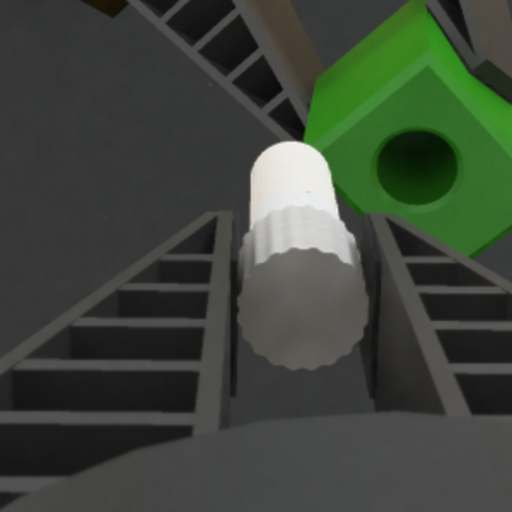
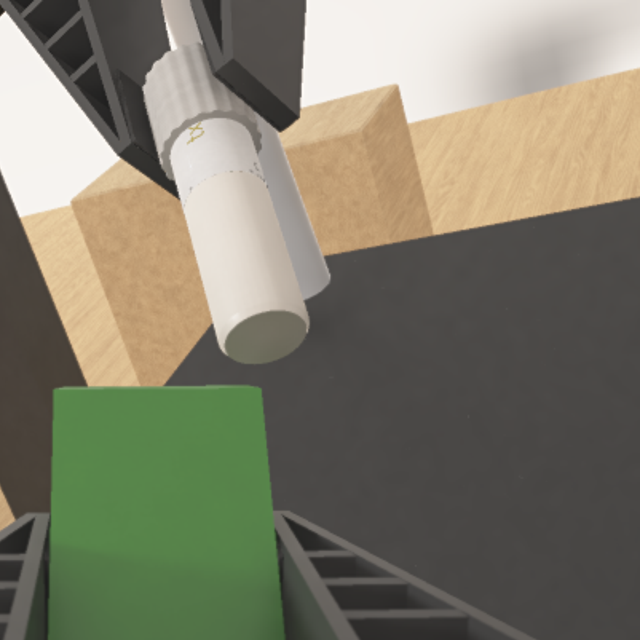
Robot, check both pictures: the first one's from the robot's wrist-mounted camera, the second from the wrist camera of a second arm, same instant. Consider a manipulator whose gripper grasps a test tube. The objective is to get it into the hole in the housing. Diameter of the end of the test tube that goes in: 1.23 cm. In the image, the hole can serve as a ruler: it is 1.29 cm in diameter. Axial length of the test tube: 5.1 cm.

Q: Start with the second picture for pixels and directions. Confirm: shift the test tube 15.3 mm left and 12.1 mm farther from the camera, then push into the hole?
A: No. Tilt the test tube's back end 8.5° right, pivoting on its tip. Then make that move, and guide it straight in.
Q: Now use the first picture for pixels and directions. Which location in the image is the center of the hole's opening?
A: (417,170)
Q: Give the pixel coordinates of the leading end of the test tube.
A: (290,178)
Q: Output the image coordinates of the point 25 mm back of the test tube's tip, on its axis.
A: (295,233)
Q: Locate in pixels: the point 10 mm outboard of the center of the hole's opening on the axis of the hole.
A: (417,195)
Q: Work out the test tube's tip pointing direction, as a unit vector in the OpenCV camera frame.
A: [0.00, -0.31, 0.95]
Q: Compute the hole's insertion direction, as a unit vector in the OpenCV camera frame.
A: [0.11, -0.39, 0.91]
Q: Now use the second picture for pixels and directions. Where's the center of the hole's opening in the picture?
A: (158,438)
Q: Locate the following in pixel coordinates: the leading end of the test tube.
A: (265,338)
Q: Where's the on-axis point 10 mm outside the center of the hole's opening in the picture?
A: (156,379)
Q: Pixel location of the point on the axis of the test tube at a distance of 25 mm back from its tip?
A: (226,202)
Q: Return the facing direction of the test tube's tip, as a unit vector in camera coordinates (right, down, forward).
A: [0.17, 0.84, -0.52]
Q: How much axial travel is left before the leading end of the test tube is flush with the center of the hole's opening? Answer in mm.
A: 6.6 mm
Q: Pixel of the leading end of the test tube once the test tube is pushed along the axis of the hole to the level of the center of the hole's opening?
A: (269,378)
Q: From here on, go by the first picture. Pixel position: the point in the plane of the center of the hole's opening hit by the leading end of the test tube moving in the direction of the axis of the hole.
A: (294,162)
